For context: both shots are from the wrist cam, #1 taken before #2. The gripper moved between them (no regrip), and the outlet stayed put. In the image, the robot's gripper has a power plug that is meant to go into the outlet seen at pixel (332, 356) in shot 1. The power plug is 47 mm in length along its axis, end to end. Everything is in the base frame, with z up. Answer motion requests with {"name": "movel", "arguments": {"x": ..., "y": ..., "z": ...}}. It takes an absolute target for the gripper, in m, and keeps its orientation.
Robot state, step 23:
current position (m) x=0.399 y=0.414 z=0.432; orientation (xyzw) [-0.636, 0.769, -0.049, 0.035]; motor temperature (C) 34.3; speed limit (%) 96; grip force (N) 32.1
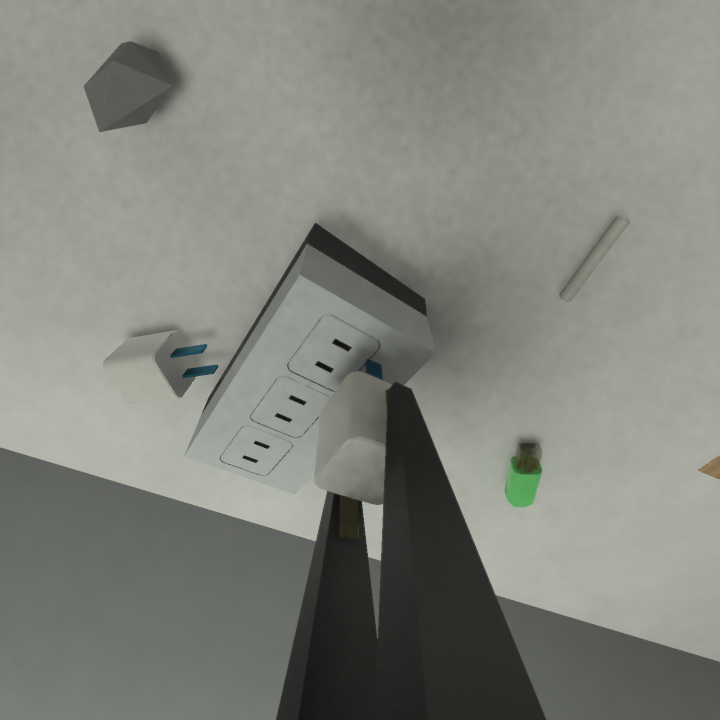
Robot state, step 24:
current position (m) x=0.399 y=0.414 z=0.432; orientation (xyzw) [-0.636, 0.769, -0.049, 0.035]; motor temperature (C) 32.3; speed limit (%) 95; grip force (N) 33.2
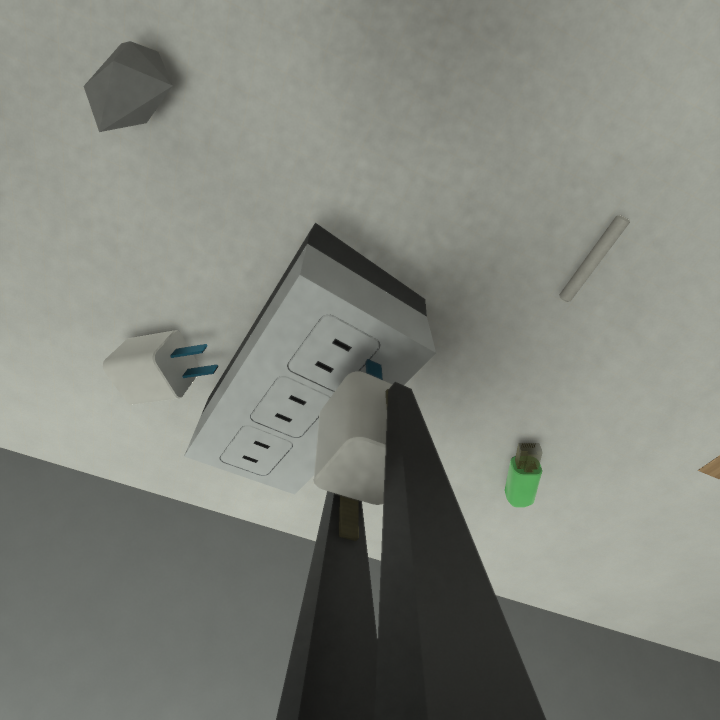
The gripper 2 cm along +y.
{"name": "movel", "arguments": {"x": 0.399, "y": 0.434, "z": 0.432}}

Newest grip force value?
33.2 N
